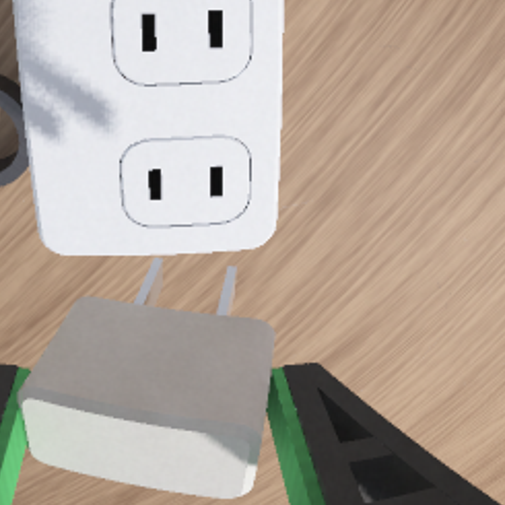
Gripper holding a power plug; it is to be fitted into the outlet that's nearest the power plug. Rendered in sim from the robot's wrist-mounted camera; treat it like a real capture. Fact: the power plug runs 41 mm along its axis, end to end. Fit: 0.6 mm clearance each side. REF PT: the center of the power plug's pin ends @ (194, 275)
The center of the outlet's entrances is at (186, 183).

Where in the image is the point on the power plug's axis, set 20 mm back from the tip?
(170, 349)
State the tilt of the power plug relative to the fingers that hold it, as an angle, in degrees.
15
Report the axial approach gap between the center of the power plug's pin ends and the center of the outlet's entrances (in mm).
25.4
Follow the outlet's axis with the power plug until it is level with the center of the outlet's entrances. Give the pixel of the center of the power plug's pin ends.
(186, 202)
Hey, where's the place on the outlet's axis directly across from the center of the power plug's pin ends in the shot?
(194, 254)
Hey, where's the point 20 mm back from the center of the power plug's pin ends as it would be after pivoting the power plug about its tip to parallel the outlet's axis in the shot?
(204, 355)
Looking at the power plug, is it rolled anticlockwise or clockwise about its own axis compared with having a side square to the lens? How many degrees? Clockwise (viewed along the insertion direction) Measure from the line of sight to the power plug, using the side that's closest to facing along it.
12 deg anticlockwise
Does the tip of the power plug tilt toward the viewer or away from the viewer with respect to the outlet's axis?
away
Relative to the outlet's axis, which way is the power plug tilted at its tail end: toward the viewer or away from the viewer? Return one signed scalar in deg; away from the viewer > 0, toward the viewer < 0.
-4
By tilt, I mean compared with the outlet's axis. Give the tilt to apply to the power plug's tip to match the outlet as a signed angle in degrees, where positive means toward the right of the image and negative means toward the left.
-14°
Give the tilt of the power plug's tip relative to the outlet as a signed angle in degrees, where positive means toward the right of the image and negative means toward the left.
+14°
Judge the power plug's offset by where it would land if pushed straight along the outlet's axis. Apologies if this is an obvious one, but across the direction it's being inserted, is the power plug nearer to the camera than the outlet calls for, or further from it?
further
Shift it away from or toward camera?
Toward
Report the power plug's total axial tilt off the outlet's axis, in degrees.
14
